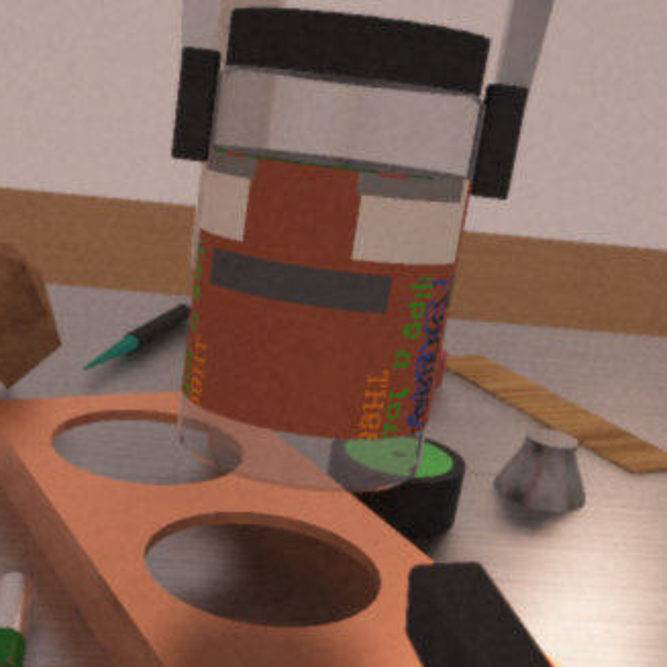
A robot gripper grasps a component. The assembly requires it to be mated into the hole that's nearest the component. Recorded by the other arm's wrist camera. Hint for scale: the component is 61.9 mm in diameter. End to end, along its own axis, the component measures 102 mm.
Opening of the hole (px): [262, 564]
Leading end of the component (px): [296, 453]
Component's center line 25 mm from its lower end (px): [310, 357]
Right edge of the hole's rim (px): [381, 582]
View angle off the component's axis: 73°
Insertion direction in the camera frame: [-0.10, 0.92, 0.38]
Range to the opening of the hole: 30.0 cm
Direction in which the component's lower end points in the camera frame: [-0.12, 0.95, 0.30]
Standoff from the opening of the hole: 32.2 mm
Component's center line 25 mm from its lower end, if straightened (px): [310, 359]
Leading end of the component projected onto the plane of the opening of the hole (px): [279, 564]
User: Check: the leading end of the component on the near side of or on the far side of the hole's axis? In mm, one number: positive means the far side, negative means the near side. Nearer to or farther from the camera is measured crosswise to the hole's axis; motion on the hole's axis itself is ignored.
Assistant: +1.2
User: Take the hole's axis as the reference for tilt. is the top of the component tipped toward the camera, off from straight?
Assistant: no
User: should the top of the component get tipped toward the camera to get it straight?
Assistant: yes
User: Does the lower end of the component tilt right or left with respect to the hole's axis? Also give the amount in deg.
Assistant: 0°
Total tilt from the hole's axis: 5°
